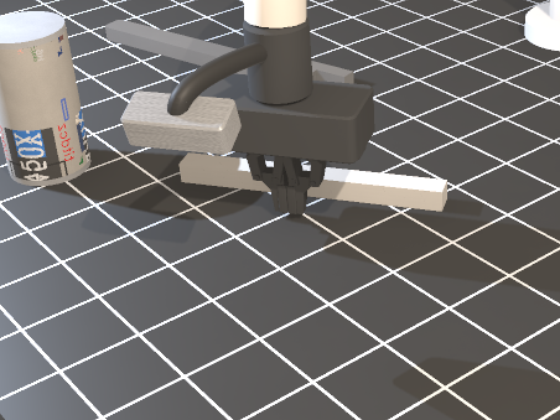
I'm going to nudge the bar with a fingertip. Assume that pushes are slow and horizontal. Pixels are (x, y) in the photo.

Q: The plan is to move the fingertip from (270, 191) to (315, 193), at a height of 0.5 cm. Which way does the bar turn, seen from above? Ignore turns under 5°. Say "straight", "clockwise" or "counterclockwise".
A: straight
